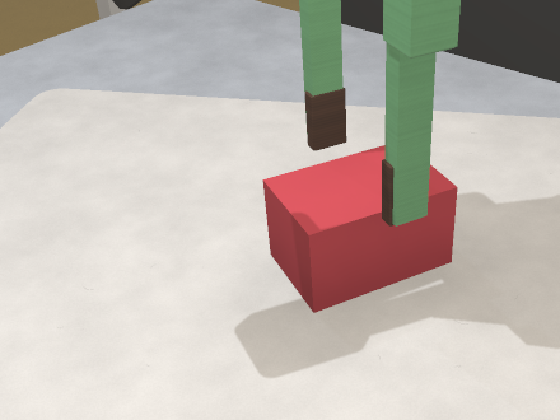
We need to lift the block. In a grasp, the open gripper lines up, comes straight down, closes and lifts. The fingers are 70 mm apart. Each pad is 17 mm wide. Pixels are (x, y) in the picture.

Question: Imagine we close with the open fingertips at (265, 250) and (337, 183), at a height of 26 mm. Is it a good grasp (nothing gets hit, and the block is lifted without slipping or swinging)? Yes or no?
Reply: No
